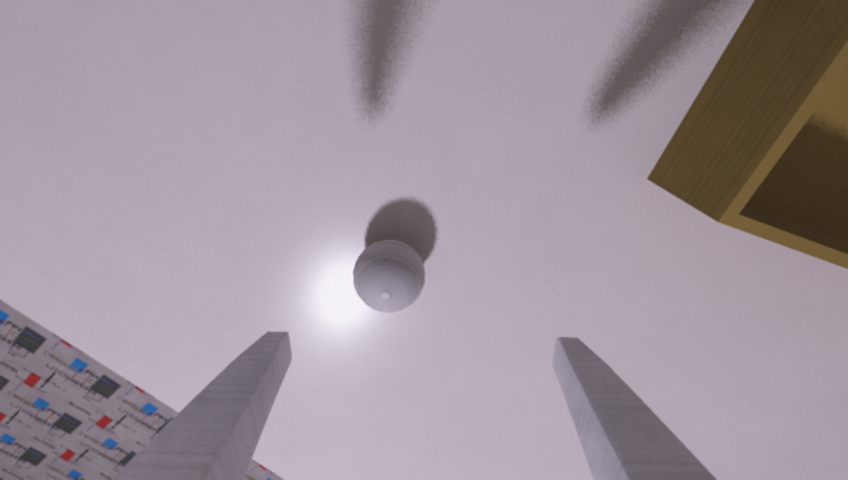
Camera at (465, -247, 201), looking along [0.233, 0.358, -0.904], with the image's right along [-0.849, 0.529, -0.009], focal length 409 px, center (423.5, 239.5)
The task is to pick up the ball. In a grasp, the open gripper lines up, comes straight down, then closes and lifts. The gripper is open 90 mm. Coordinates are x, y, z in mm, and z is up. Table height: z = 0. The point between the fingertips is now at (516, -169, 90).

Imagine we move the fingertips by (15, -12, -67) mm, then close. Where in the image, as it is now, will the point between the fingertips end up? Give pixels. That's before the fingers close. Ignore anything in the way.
(384, 251)

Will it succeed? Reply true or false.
false
